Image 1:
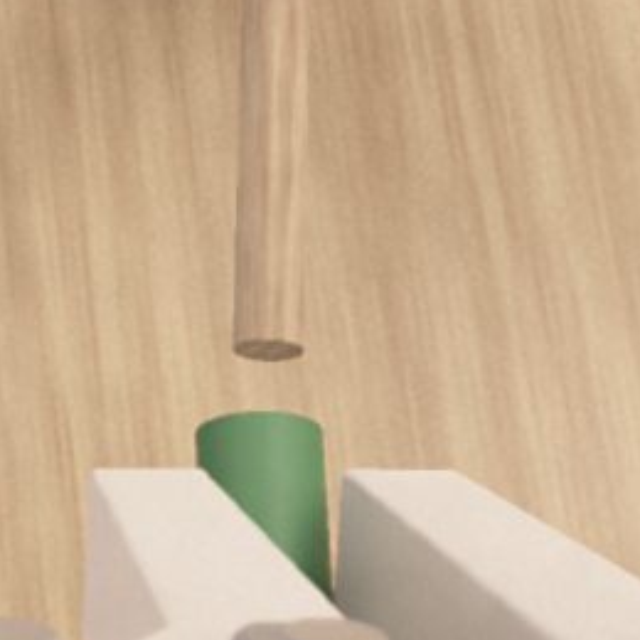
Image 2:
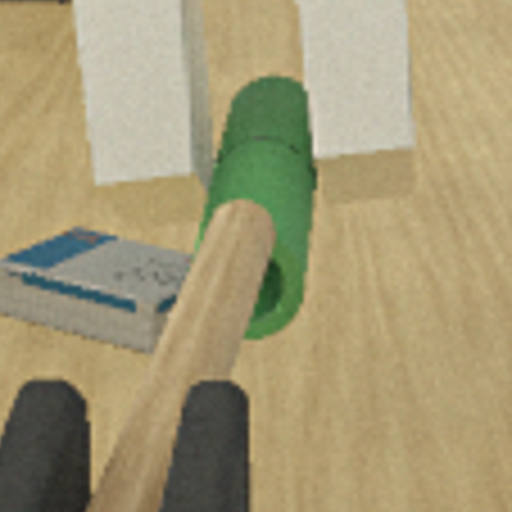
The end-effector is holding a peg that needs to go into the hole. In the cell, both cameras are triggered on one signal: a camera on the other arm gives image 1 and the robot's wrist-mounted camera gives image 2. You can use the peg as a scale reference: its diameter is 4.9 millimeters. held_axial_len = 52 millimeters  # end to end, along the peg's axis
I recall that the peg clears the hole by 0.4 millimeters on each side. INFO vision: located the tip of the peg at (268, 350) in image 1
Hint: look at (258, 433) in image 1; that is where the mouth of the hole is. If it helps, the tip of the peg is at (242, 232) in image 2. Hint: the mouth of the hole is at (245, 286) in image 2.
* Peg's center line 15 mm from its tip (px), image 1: (272, 155)
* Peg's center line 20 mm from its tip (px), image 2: (196, 354)
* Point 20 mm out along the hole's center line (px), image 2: (219, 435)
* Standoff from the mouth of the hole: 4 mm
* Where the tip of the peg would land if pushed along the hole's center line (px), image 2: (246, 209)
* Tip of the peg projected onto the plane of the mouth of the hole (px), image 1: (270, 401)

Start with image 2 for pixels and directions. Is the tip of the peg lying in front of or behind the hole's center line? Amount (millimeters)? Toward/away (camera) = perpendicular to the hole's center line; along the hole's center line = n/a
6 mm in front

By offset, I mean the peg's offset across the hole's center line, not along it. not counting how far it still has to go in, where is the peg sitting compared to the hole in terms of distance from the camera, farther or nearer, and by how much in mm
nearer, 6 mm

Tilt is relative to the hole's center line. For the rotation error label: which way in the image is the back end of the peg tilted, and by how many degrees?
Left, 4°

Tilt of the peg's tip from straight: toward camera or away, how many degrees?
Away, 4°
